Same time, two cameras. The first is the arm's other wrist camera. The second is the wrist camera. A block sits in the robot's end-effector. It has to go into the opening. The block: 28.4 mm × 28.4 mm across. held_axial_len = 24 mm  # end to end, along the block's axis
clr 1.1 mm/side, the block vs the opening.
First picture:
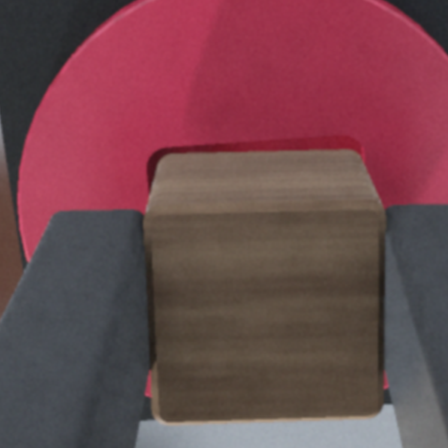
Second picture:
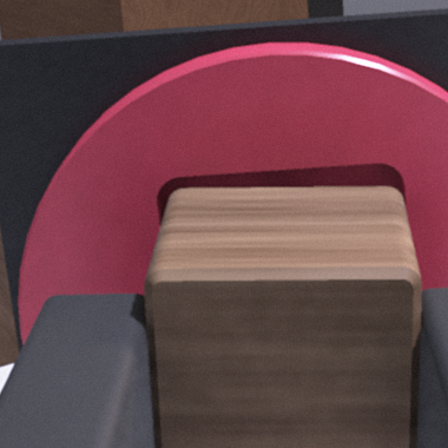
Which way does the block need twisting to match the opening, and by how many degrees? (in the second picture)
Counterclockwise, 3°
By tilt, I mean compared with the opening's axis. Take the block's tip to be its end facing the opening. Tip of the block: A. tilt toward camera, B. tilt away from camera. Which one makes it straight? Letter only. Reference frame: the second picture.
B
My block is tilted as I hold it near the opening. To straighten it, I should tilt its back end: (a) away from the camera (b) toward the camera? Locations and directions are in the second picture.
b
